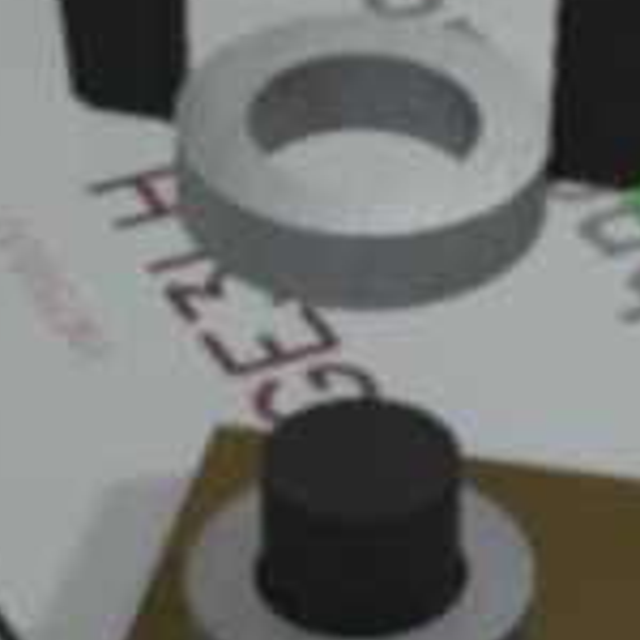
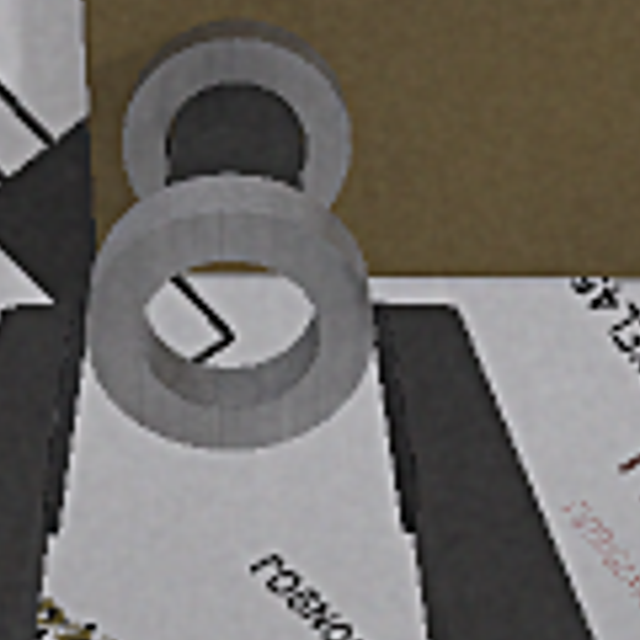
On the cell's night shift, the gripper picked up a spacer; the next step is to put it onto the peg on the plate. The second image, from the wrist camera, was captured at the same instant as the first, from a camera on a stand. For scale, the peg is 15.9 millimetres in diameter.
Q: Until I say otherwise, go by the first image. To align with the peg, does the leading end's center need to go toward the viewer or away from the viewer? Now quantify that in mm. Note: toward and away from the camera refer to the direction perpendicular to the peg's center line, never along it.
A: 0.0 mm
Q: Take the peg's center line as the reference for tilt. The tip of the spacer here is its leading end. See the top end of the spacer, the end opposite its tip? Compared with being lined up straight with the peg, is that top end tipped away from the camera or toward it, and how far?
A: Toward the camera, 3 degrees.
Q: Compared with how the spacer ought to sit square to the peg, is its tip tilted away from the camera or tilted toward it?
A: Away from the camera
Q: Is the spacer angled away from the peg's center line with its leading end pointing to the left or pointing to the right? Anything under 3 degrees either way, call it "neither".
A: neither
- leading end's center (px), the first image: (363, 198)
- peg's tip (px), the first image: (361, 456)
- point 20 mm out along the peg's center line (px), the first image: (361, 249)
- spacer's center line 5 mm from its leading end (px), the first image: (364, 145)
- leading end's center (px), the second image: (229, 297)
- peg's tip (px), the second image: (234, 191)
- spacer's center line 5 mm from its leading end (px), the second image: (229, 324)
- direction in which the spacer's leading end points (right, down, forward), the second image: [0.00, -0.59, 0.81]
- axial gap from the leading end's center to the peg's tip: 24.8 mm
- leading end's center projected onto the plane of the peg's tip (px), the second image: (235, 190)
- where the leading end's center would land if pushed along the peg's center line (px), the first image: (362, 456)
